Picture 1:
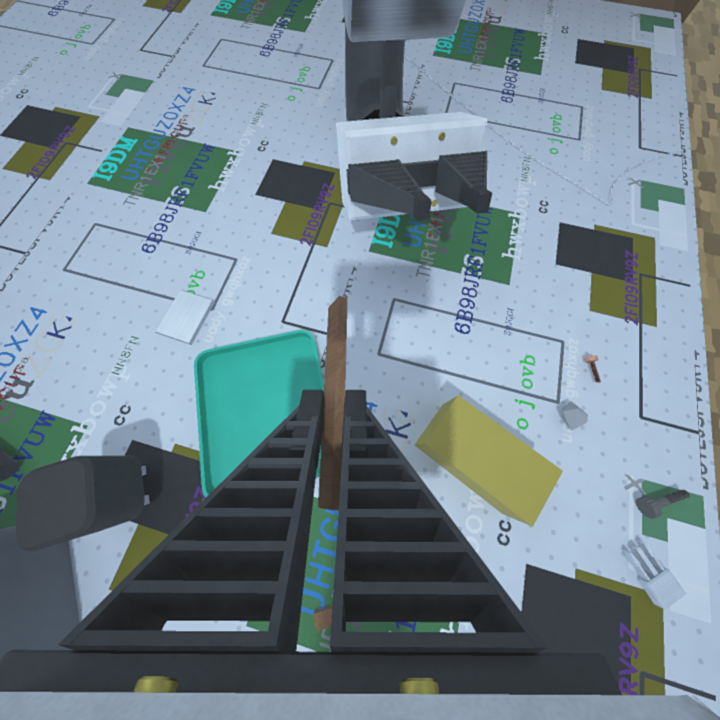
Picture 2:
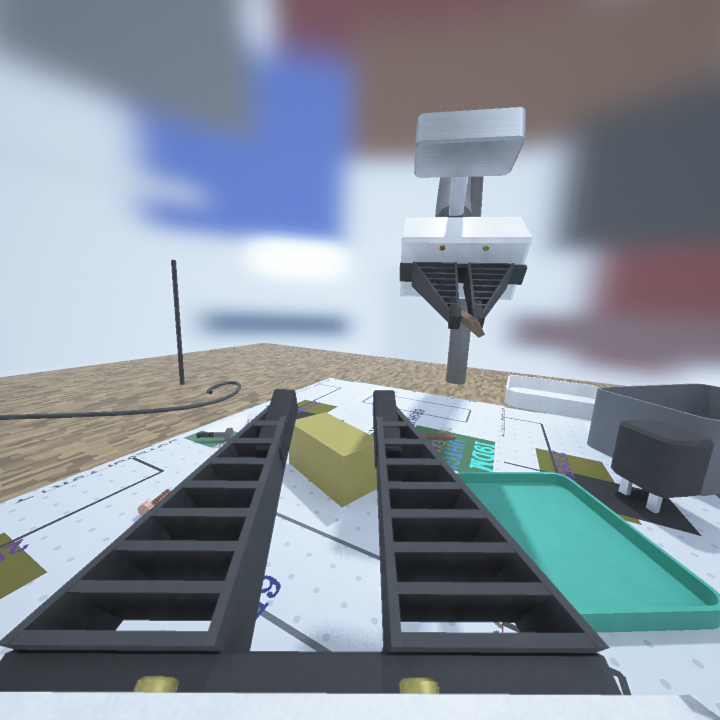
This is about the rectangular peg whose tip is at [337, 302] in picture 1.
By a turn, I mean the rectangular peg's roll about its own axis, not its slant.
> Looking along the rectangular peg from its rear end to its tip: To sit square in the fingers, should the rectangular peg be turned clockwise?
No
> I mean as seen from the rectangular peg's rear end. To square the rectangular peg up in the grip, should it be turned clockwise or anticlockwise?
Anticlockwise
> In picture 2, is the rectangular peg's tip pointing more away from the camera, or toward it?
Toward
